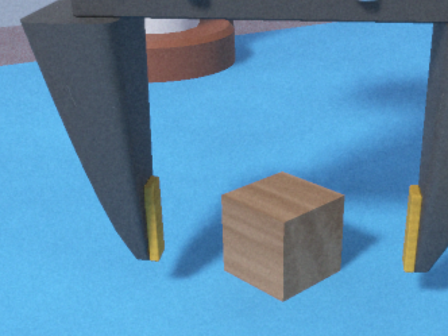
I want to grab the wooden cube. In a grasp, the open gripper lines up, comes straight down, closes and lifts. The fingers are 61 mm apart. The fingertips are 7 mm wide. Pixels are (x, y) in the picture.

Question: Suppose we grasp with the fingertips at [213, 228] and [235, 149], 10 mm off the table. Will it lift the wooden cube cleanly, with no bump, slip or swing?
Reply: No.
